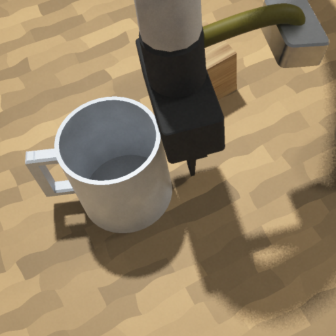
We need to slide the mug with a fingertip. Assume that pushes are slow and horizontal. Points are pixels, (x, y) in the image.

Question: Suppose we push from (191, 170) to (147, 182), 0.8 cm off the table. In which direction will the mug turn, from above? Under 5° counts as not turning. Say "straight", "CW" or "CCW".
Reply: straight
